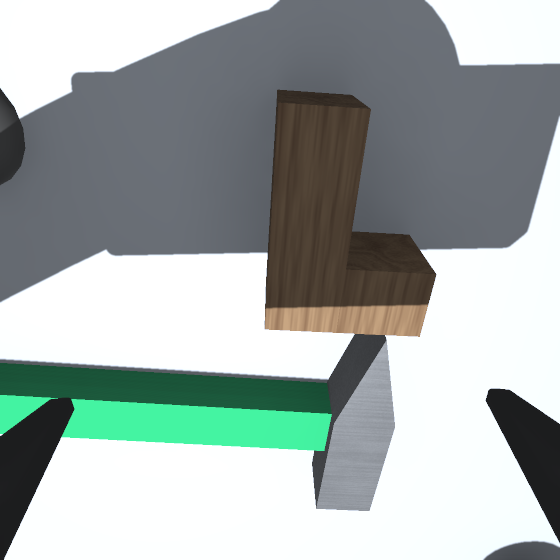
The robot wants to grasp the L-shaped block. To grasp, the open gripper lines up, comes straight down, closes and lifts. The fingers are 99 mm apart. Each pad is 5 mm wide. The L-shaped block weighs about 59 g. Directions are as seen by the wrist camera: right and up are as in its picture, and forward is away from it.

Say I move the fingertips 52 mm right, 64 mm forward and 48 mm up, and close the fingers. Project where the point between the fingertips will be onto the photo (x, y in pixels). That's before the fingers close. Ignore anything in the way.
[414, 228]

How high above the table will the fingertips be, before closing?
10 mm

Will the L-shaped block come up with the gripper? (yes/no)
no
